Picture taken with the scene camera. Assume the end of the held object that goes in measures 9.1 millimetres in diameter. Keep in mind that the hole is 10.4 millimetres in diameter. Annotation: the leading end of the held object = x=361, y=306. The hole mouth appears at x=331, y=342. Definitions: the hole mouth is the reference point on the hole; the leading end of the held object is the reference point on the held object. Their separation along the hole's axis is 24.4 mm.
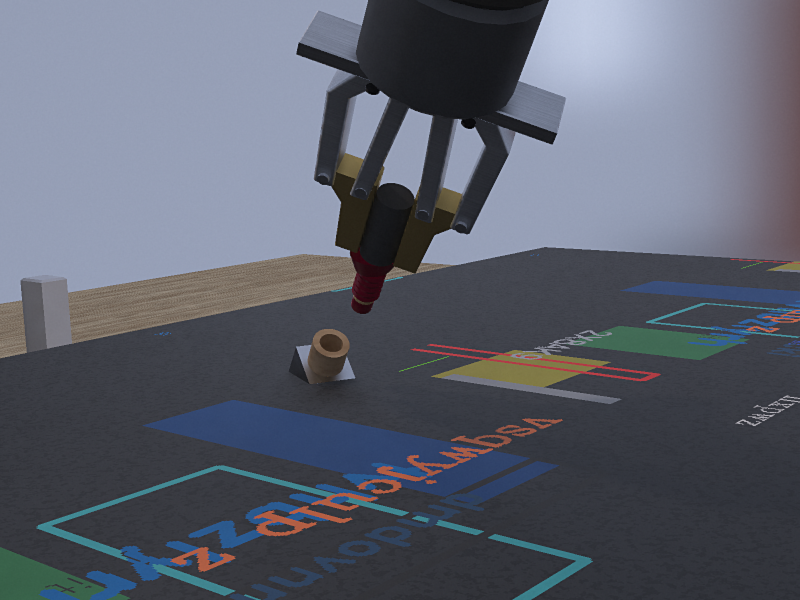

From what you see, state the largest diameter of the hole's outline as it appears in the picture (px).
24
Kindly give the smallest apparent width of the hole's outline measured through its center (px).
18
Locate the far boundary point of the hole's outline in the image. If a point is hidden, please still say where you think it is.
x=334, y=334
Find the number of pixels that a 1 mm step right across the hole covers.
2.3
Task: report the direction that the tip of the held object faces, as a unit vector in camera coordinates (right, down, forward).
[-0.23, 0.67, 0.71]
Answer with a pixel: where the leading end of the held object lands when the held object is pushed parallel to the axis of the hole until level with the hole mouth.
x=349, y=343
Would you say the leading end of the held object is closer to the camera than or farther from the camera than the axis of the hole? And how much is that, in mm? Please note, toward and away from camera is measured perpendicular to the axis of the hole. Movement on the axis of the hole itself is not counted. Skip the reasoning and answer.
3 mm farther
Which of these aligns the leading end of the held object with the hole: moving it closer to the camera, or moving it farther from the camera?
Closer
